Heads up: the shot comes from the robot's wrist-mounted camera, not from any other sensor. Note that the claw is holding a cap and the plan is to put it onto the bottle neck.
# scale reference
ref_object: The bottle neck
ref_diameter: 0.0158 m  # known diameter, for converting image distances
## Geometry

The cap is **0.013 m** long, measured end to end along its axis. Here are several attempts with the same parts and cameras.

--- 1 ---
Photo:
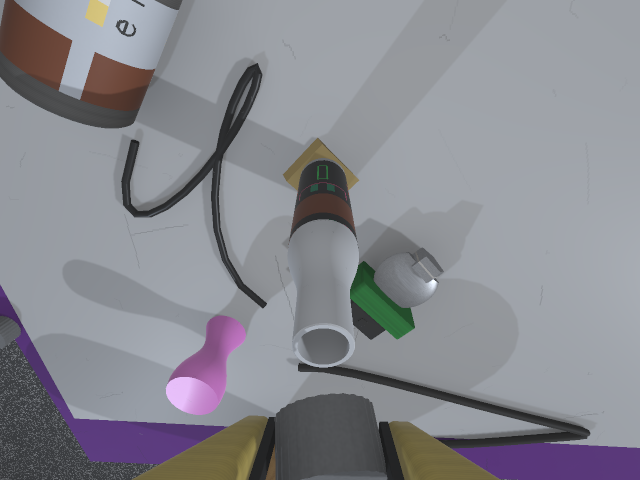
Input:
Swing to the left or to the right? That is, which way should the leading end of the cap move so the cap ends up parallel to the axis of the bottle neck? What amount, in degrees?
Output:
Right, 6.7°

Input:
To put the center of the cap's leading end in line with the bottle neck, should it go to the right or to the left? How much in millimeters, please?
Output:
Left, 0.2 mm

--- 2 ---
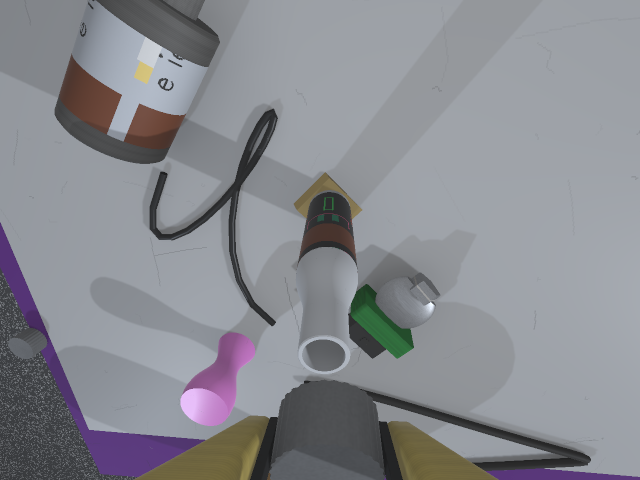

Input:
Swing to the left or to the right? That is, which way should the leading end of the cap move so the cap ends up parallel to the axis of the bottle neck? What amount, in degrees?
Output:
Left, 0.1°

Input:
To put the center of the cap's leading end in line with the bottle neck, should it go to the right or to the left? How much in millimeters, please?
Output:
Left, 1.6 mm

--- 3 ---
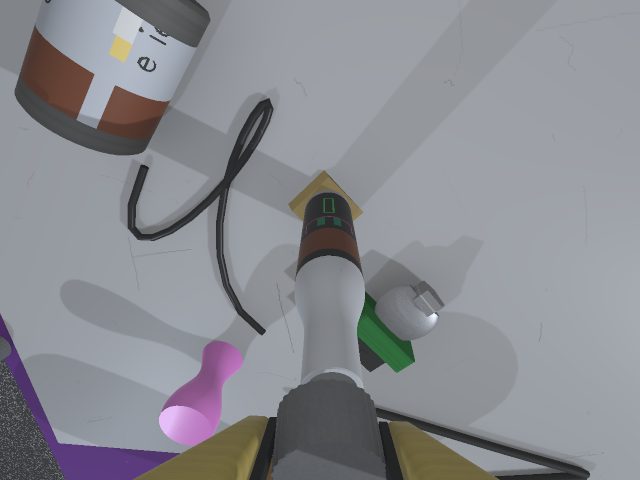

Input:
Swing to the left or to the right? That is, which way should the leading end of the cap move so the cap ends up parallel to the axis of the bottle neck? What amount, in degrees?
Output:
Right, 2.1°

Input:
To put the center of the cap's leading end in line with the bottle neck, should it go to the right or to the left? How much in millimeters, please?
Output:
Right, 1.3 mm

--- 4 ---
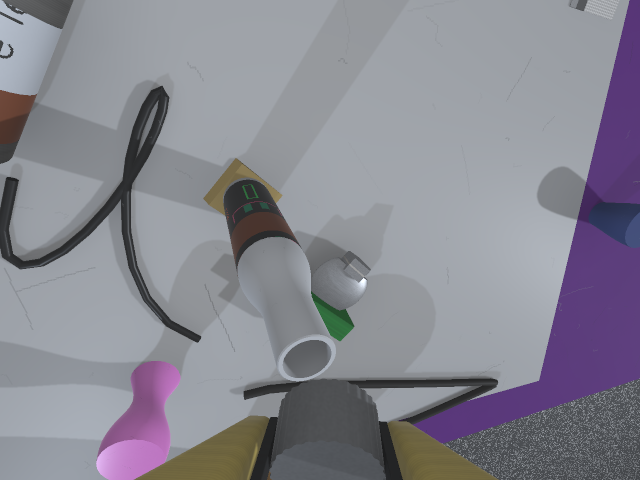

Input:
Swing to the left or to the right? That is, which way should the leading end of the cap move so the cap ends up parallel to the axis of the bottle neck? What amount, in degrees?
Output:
Left, 19.8°

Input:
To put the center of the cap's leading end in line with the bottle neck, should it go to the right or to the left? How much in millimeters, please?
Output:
Left, 0.1 mm

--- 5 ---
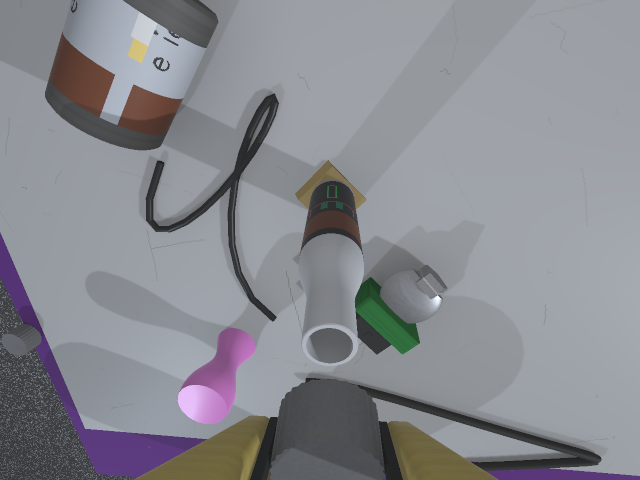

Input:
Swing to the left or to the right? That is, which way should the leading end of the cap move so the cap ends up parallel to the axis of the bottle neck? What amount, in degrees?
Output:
0.0°

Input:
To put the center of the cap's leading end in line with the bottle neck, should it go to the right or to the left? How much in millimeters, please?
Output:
0.0 mm

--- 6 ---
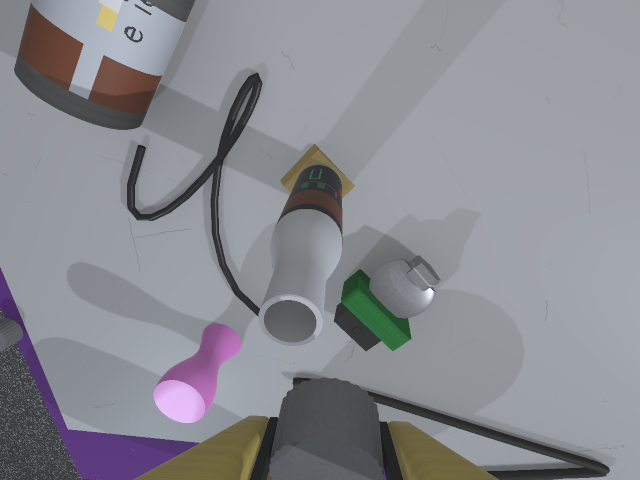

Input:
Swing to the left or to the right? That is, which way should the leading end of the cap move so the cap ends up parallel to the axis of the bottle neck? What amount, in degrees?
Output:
Left, 1.1°

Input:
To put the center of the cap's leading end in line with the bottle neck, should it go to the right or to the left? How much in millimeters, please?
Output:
Left, 11.4 mm

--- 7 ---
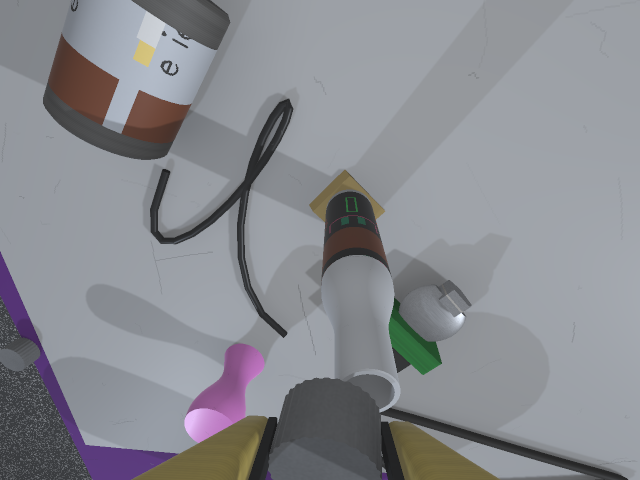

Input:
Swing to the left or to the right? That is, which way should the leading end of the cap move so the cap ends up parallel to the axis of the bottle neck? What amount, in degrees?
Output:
Left, 5.8°

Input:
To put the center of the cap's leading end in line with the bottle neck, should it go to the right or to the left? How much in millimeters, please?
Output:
Right, 8.5 mm

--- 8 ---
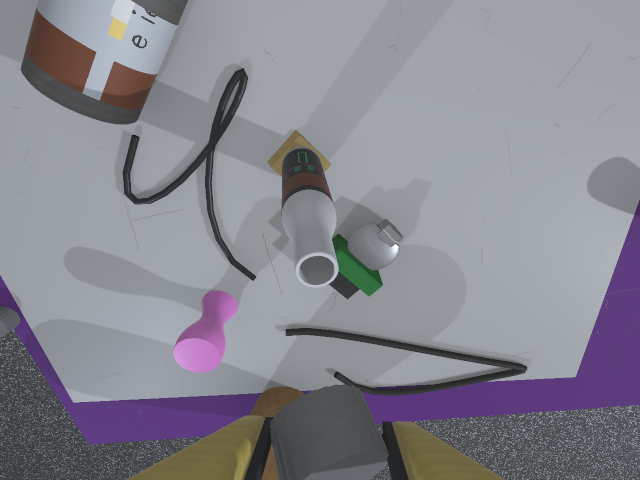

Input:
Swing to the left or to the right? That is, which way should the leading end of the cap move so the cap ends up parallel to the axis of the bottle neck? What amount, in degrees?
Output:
Right, 12.7°

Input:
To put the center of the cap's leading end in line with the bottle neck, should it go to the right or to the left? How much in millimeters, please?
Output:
Right, 4.4 mm
